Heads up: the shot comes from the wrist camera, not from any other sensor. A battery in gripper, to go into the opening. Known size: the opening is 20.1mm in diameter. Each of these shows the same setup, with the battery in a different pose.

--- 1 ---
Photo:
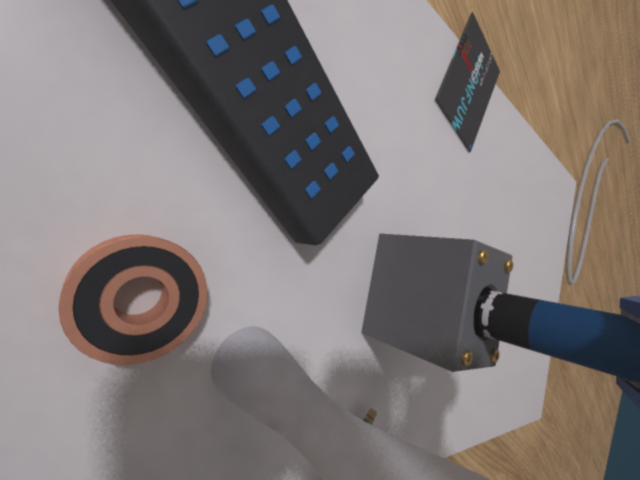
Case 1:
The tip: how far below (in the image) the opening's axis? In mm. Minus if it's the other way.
0.1

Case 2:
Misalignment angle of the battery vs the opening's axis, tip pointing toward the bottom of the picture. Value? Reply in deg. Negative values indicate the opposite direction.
0
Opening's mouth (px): (487, 312)
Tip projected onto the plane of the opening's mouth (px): (488, 313)
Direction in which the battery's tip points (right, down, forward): [-0.60, -0.07, 0.79]

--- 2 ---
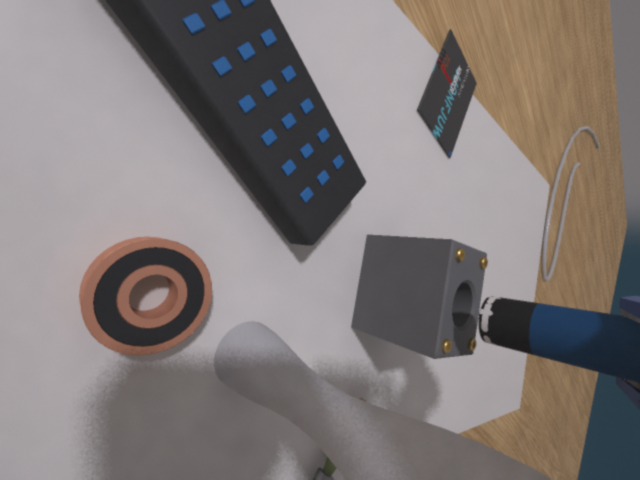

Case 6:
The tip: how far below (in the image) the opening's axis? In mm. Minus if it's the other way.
3.3

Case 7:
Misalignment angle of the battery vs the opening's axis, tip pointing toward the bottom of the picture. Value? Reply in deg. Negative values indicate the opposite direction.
2
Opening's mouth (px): (464, 305)
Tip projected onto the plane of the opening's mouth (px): (457, 311)
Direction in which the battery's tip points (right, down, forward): [-0.63, -0.02, 0.77]

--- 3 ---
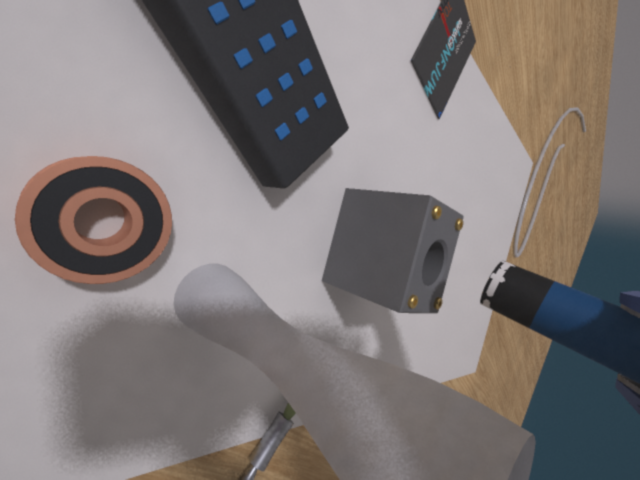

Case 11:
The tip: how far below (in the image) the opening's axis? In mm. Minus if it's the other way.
1.4

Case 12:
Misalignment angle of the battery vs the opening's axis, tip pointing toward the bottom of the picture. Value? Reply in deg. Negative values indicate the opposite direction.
-10
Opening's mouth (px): (435, 264)
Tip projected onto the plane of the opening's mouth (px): (431, 266)
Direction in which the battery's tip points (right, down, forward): [-0.69, -0.37, 0.62]

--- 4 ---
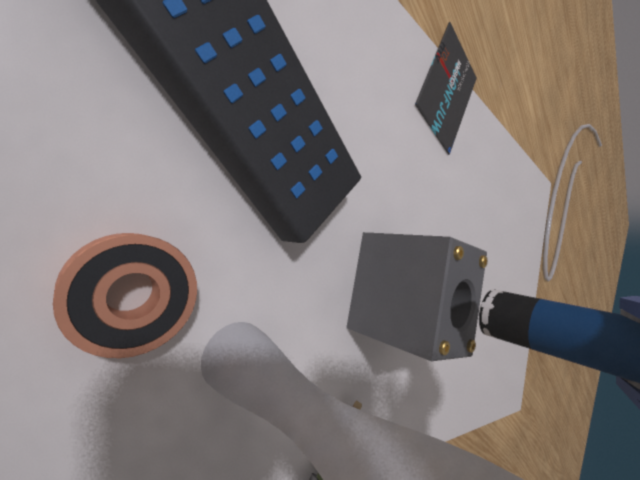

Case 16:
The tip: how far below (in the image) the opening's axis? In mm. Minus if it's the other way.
0.3

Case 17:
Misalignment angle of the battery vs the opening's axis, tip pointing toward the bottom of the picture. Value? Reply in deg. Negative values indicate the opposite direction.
-2
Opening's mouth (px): (463, 305)
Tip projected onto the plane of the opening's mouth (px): (463, 306)
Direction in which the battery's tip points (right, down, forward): [-0.61, -0.08, 0.79]

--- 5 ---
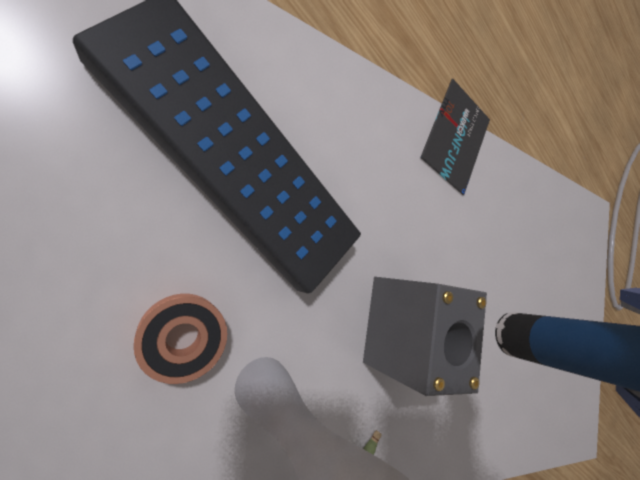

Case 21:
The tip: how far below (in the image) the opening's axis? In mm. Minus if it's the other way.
-10.3

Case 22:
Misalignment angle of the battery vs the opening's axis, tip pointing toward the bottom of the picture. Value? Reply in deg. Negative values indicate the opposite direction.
1
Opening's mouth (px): (460, 344)
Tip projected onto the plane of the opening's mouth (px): (473, 325)
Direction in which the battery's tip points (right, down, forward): [-0.22, 0.14, 0.96]

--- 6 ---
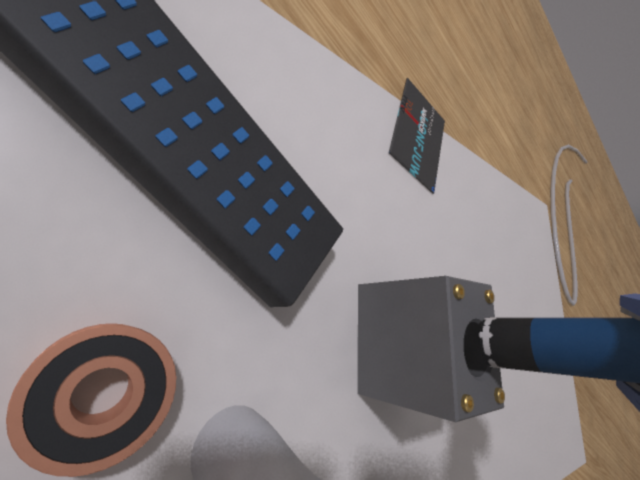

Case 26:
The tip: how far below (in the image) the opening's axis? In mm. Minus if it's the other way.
-3.0

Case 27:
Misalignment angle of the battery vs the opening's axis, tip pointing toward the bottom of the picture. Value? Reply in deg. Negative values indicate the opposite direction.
1
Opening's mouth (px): (479, 349)
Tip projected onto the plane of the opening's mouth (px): (485, 341)
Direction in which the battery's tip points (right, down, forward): [-0.65, 0.19, 0.73]

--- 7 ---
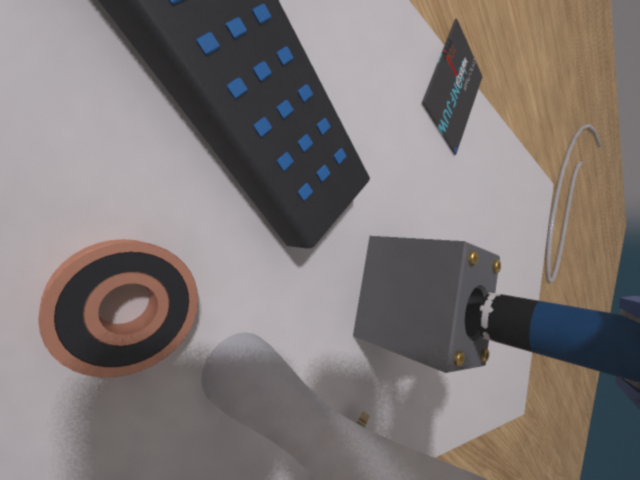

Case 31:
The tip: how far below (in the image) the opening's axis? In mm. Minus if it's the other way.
0.0

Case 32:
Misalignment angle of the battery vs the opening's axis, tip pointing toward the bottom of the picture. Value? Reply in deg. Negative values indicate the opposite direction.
0
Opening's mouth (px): (477, 313)
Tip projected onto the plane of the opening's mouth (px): (477, 313)
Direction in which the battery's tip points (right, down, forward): [-0.65, -0.05, 0.76]

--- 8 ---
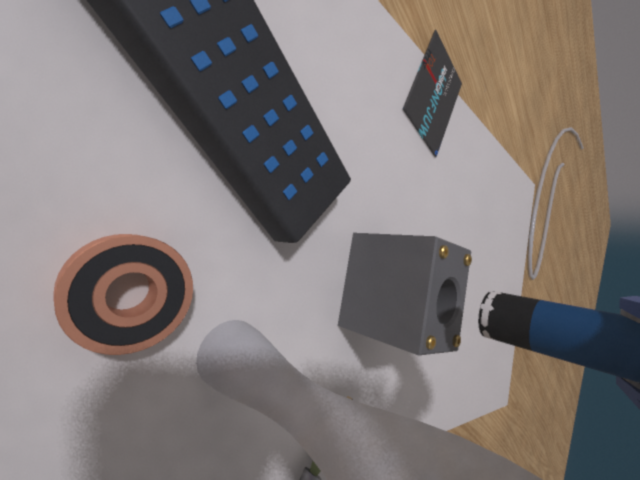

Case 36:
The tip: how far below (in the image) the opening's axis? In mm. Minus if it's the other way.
1.3

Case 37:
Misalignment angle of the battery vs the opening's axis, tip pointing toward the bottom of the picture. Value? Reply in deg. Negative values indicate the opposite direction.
-1
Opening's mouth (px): (449, 302)
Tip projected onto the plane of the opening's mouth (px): (445, 304)
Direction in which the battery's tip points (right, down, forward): [-0.64, -0.07, 0.76]
